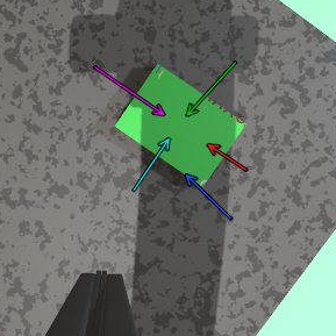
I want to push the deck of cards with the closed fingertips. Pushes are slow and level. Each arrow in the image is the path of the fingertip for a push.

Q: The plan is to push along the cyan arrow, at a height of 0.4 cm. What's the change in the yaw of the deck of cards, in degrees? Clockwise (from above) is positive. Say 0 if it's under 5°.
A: 0
